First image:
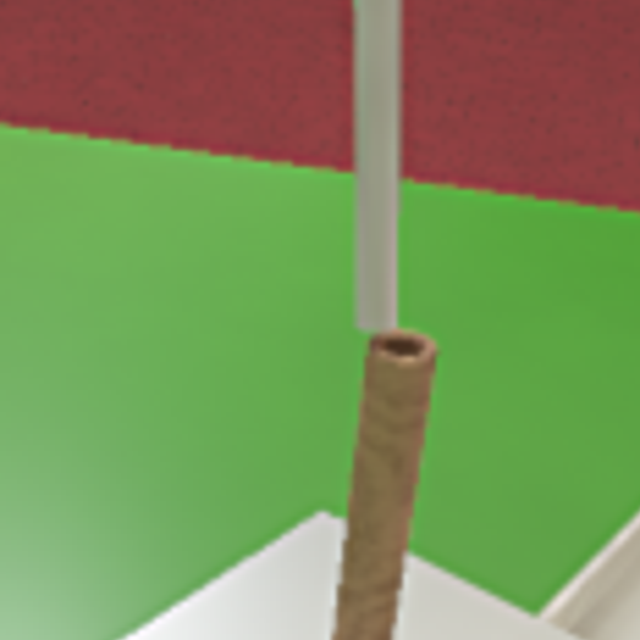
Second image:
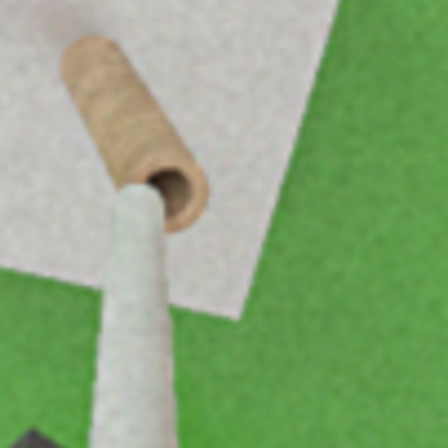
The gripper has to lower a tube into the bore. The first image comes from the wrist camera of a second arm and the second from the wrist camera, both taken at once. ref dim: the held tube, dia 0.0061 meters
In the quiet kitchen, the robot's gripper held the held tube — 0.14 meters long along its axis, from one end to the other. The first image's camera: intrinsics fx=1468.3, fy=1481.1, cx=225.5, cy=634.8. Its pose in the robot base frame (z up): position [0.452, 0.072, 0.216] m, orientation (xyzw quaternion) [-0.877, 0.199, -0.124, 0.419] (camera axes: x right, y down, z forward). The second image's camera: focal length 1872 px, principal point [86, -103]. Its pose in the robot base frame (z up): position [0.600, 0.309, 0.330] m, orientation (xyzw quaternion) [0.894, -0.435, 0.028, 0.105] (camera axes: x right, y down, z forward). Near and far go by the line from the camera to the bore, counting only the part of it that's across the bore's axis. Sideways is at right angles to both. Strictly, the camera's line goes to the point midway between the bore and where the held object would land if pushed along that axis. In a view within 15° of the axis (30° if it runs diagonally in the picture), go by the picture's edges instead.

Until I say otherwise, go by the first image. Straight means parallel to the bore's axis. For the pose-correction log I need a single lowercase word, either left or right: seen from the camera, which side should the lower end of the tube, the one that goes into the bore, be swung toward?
left

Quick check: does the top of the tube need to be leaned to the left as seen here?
No.

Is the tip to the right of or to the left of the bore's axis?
left

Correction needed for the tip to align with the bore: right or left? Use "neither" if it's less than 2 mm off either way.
right

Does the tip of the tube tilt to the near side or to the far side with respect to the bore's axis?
near side

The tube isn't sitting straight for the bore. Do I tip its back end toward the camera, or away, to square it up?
Toward
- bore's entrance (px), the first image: [402, 344]
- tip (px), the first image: [377, 326]
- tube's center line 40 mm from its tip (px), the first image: [377, 30]
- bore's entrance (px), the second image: [167, 195]
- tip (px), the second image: [138, 209]
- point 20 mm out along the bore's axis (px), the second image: [201, 252]
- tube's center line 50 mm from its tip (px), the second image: [136, 308]
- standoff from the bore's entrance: 2 mm
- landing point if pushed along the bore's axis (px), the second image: [134, 202]
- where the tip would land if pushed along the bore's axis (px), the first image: [375, 340]
